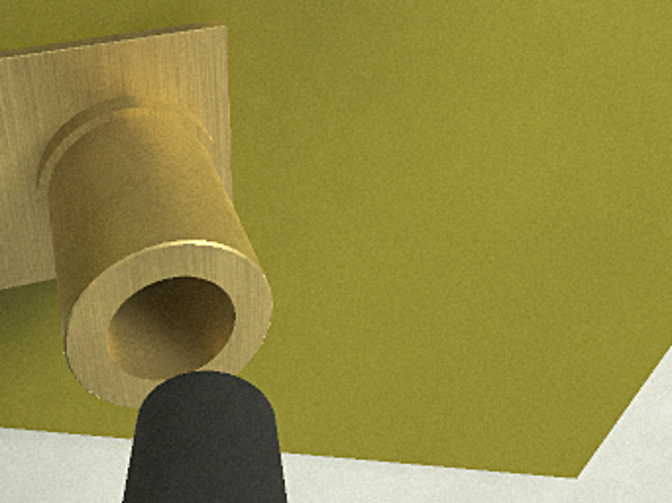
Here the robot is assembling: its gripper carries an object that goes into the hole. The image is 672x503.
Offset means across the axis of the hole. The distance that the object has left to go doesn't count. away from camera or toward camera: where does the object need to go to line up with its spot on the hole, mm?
away from camera, 4.1 mm

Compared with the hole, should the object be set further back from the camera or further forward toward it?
Further back

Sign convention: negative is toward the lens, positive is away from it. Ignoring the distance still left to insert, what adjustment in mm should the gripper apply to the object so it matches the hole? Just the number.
4.1

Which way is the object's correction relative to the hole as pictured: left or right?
Left

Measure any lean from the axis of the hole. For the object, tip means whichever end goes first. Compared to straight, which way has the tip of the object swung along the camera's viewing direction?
Away from the camera

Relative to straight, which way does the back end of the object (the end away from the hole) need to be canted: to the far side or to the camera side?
Far side

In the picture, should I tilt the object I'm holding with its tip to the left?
Yes

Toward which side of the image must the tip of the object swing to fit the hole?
Left

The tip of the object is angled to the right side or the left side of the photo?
It is angled to the right side.
